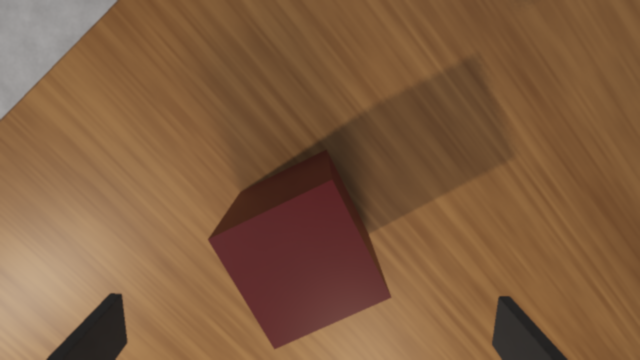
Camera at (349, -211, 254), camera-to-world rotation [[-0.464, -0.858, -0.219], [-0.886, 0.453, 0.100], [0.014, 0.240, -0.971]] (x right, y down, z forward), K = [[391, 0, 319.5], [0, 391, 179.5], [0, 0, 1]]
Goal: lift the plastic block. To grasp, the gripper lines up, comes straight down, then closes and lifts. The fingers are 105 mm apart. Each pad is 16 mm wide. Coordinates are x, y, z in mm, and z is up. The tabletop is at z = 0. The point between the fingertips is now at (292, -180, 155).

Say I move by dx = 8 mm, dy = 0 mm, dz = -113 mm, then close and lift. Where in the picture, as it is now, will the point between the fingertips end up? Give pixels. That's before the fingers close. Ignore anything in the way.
(306, 190)

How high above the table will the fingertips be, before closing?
41 mm

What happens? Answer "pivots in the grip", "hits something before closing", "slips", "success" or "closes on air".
slips
